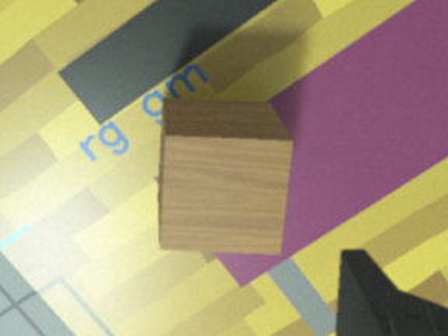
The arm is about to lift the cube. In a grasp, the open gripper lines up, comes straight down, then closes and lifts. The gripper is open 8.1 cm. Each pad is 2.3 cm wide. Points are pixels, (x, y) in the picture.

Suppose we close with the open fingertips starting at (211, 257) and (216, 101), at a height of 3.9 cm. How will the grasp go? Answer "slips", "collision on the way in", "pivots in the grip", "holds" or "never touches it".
holds
